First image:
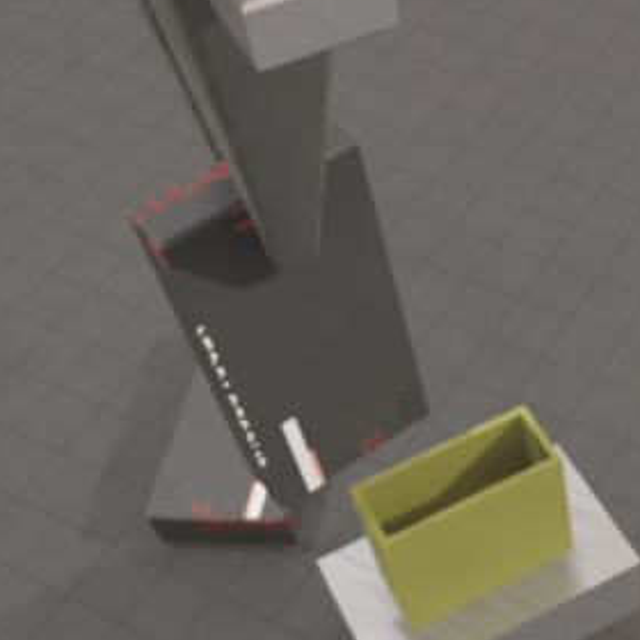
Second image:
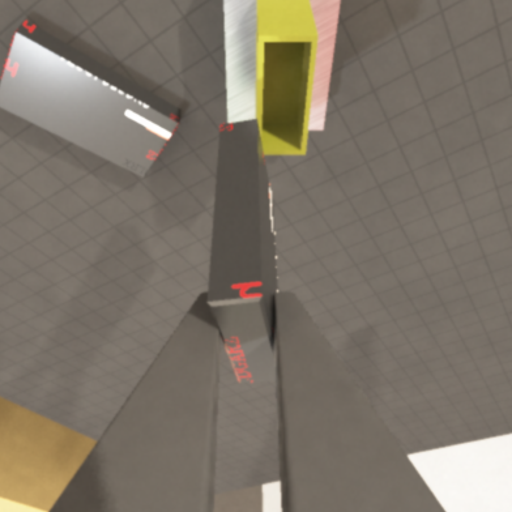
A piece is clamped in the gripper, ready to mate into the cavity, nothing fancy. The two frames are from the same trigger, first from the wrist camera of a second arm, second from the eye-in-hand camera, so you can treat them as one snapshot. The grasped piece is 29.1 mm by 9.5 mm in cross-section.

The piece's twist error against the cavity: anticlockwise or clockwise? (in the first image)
The twist error is anticlockwise.

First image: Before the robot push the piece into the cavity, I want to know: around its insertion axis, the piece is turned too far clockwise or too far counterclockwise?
Too far counterclockwise
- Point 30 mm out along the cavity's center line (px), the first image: (426, 355)
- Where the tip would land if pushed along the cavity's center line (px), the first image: (353, 474)
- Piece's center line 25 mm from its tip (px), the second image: (248, 229)

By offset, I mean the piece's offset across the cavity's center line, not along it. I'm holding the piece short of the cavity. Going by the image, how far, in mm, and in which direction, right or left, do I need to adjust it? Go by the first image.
17 mm, right

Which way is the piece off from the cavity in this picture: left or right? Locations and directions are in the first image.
left

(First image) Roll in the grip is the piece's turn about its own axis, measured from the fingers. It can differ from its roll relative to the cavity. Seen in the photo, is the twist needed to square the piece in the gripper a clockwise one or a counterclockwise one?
It's a clockwise twist.

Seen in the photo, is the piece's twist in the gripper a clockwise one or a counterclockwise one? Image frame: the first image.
It's a counterclockwise twist.
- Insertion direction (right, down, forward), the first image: [0.06, 0.60, 0.80]
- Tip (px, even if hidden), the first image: (342, 445)
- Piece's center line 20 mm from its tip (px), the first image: (313, 366)

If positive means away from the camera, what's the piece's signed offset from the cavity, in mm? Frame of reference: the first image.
+6 mm

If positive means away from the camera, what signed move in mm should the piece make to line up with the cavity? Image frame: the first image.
-6 mm

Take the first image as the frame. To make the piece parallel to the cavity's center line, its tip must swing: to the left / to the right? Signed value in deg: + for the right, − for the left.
0
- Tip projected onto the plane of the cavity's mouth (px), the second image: (248, 149)
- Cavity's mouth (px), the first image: (455, 473)
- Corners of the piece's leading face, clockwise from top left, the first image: (257, 476), (397, 387), (425, 415), (284, 507)
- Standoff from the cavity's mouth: 8 mm
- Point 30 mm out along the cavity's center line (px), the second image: (291, 170)
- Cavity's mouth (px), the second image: (284, 101)
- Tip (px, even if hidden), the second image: (248, 166)
